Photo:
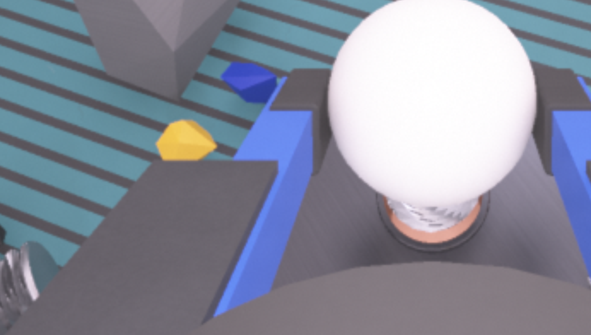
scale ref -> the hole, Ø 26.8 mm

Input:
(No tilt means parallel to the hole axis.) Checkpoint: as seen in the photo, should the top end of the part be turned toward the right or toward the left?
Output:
left
